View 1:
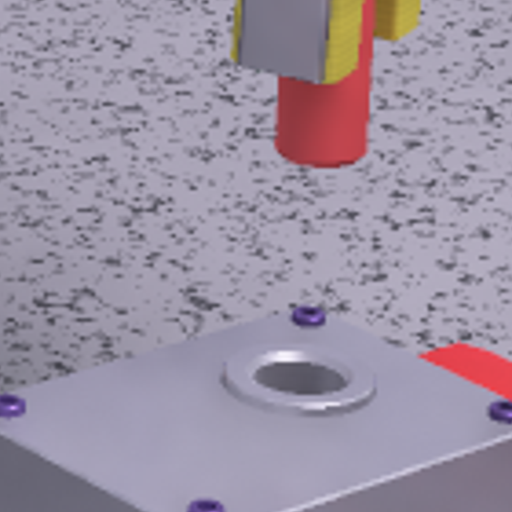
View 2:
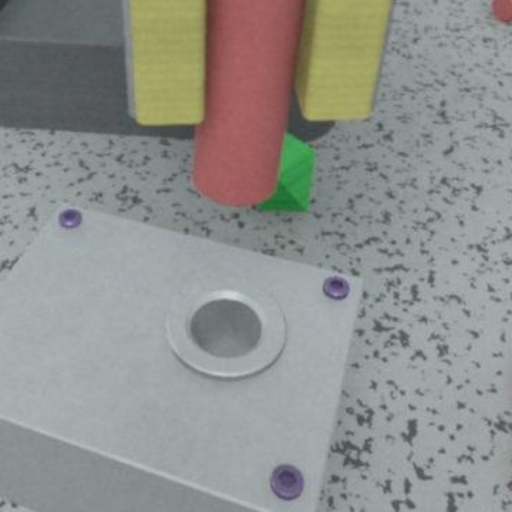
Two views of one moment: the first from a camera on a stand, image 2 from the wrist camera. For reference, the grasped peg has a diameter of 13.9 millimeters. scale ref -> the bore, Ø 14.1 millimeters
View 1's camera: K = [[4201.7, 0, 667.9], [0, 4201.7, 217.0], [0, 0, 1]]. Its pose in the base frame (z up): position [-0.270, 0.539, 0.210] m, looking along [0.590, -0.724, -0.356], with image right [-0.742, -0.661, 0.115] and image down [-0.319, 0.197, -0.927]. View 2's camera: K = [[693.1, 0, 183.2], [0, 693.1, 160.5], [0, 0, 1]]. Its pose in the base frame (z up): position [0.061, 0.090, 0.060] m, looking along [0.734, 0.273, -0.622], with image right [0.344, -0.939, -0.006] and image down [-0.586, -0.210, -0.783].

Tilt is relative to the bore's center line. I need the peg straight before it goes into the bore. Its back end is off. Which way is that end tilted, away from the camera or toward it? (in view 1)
Away from the camera.

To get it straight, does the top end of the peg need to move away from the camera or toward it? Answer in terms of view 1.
Toward

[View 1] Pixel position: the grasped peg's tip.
(320, 157)

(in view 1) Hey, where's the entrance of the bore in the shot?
(300, 372)

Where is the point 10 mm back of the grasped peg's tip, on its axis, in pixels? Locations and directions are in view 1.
(323, 93)

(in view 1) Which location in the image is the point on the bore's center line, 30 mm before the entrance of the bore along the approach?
(316, 191)

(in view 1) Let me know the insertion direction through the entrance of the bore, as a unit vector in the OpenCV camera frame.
[-0.11, 0.93, 0.36]

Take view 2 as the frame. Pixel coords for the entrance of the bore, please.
(226, 322)

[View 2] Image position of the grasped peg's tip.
(233, 185)

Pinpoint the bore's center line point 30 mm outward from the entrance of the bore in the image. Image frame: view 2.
(232, 210)

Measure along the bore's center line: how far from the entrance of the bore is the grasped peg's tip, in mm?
35.5 mm

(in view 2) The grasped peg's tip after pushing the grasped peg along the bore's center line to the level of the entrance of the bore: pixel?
(226, 322)

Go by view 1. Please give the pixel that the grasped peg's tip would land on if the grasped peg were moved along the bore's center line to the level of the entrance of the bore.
(300, 372)
